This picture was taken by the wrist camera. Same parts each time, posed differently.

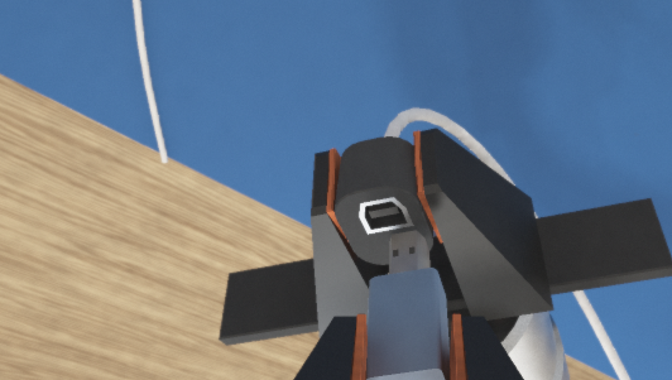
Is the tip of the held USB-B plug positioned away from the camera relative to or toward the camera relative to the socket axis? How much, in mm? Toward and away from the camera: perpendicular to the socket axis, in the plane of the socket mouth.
away, 5.7 mm
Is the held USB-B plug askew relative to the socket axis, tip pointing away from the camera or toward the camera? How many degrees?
away, 2.9°
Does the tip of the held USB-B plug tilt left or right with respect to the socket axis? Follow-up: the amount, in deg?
left, 0.5°
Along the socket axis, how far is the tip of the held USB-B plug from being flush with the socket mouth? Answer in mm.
2.7 mm

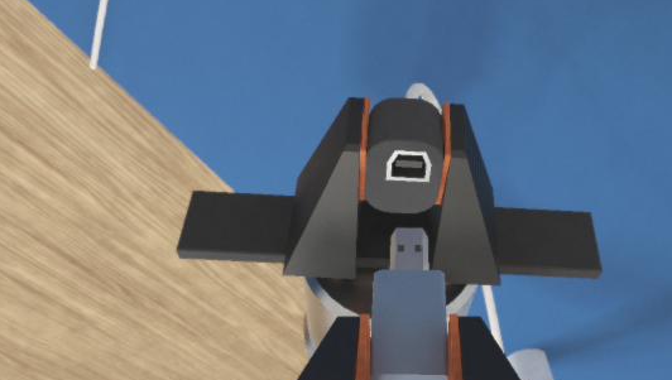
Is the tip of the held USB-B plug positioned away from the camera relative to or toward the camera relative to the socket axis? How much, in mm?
away, 1.5 mm
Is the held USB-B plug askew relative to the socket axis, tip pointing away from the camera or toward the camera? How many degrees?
0.0°
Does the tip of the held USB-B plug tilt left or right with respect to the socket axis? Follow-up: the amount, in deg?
0.0°
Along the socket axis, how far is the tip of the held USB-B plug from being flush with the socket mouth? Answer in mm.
21.0 mm

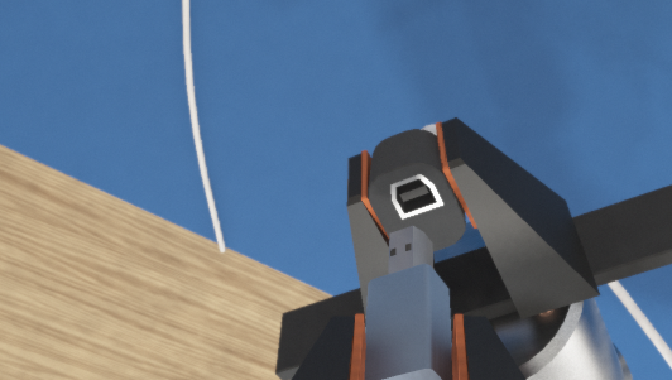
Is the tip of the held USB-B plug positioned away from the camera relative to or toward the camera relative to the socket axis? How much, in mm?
away, 3.9 mm
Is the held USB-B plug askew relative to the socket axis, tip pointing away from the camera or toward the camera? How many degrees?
toward, 11.8°
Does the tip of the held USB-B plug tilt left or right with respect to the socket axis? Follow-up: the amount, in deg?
left, 0.5°
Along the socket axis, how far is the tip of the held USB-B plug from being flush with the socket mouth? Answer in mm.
10.5 mm

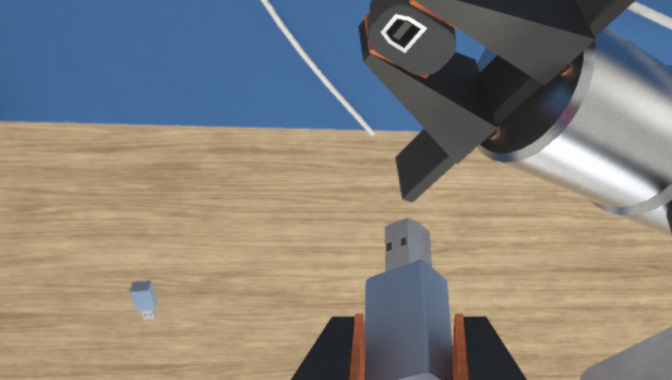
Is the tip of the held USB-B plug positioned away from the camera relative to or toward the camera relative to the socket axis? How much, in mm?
away, 6.1 mm
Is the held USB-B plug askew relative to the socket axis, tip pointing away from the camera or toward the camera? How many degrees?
toward, 5.3°
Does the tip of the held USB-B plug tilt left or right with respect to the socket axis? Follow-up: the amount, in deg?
left, 1.5°
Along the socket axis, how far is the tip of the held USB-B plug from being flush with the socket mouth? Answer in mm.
67.4 mm

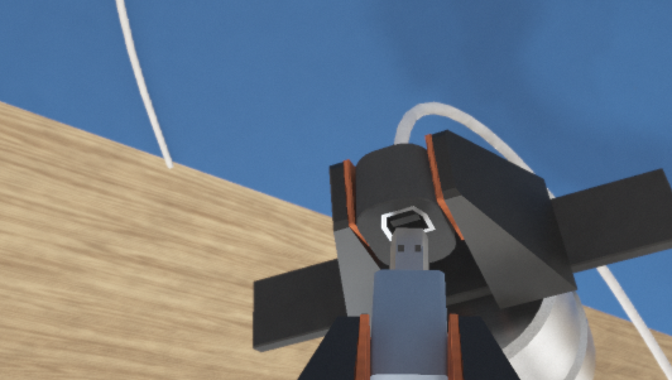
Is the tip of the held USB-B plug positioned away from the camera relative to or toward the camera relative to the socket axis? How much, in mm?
away, 2.0 mm
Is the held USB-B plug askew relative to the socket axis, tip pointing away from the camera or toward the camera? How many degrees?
away, 3.8°
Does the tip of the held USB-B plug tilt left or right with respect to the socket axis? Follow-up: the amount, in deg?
right, 4.3°
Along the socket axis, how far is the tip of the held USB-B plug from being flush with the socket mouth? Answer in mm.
2.6 mm

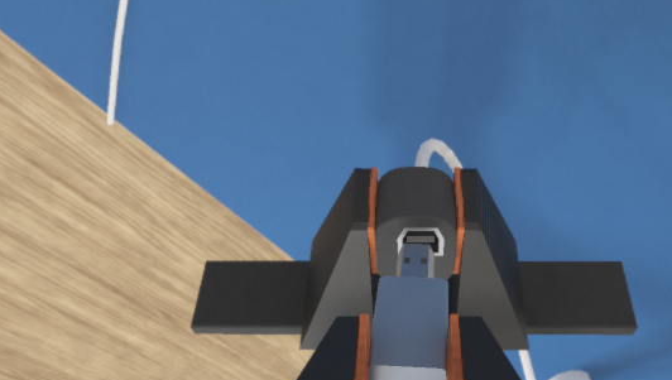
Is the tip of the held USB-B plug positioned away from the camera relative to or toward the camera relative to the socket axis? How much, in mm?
toward, 0.8 mm
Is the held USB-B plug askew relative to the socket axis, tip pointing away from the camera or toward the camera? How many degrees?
away, 10.3°
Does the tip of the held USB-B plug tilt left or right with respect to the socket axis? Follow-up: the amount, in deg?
right, 3.1°
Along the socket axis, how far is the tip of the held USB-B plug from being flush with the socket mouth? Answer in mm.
4.6 mm
